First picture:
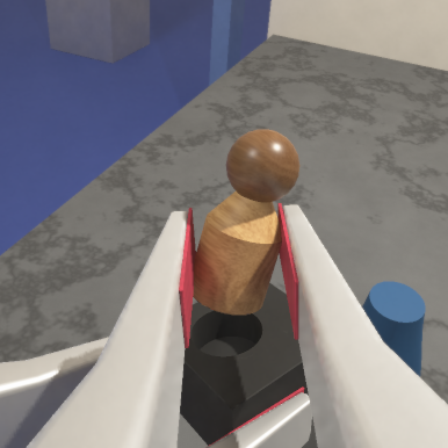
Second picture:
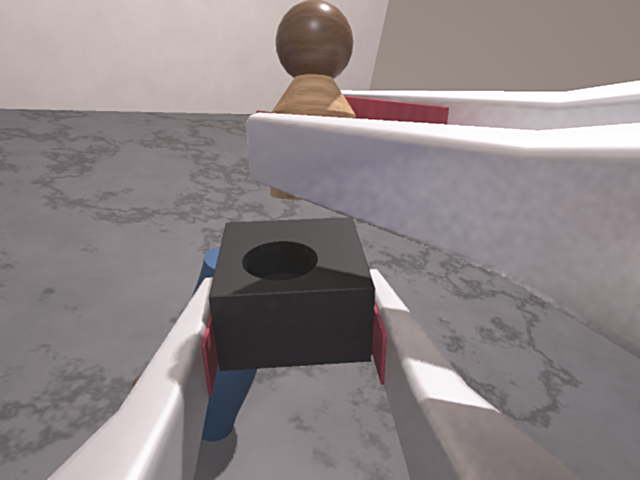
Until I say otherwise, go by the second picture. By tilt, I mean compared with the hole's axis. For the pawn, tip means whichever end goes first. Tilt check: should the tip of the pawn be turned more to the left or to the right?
right

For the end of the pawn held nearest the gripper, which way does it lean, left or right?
right

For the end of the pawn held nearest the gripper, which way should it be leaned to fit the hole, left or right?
left

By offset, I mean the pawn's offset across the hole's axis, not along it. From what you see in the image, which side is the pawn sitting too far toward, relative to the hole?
The right

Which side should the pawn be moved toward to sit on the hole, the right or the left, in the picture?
left

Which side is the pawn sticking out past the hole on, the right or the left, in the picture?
right

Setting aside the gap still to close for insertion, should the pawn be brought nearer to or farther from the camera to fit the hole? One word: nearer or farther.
farther

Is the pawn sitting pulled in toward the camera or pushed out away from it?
Pulled in toward the camera, 5 mm.

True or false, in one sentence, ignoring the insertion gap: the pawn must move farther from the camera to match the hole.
True, it must move farther from the camera.

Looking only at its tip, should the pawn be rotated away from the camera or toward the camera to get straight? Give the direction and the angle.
Away from the camera, 20°

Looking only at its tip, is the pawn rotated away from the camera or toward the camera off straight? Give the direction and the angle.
Toward the camera, 20°

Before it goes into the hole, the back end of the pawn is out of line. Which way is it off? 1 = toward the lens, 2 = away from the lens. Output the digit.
2
